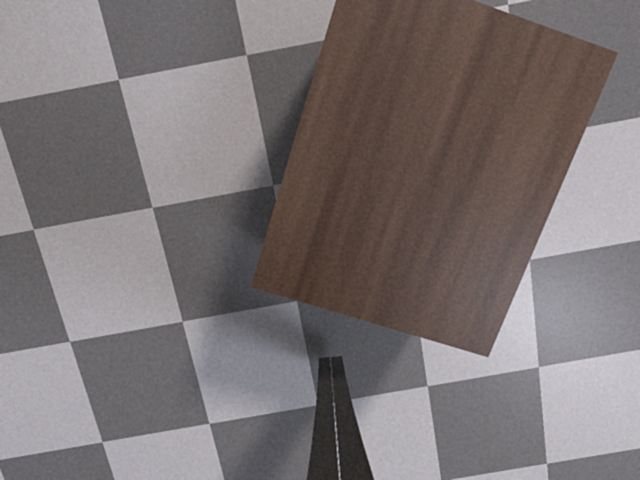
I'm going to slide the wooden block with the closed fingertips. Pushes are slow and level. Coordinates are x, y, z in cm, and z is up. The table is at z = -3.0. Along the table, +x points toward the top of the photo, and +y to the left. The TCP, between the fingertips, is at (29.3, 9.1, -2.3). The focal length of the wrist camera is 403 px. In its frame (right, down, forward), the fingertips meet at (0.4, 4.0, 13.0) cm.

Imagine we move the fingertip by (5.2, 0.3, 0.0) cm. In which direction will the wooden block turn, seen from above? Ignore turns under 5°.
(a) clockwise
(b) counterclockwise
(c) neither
a

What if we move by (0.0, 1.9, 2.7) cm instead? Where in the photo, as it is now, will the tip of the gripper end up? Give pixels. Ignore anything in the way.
(262, 419)
